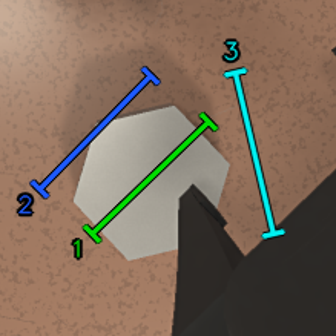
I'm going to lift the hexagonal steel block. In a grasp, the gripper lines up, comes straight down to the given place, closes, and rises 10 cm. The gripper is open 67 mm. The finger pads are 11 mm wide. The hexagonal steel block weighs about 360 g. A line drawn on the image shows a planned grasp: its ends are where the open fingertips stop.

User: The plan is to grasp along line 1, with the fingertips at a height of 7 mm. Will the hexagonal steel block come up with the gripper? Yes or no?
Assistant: Yes
